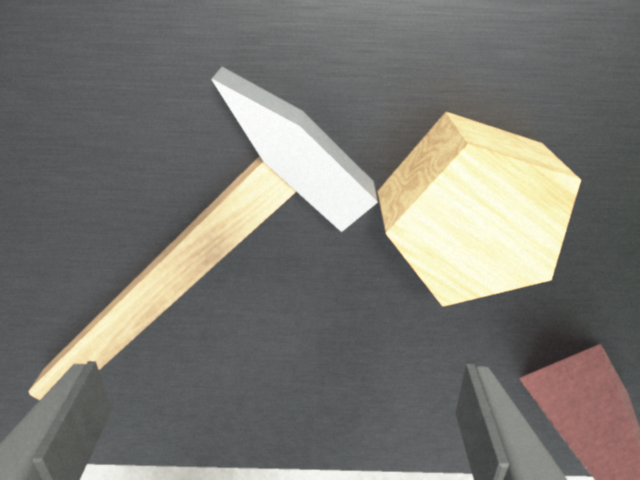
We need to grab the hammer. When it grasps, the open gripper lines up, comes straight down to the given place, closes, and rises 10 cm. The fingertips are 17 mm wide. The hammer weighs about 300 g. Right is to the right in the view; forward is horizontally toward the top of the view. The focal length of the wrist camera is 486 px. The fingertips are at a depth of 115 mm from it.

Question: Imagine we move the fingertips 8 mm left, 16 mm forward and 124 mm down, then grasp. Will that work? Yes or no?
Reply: Yes

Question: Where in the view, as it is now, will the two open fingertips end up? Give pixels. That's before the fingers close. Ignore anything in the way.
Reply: (189, 139) and (381, 139)

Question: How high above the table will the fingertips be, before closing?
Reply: 14 mm
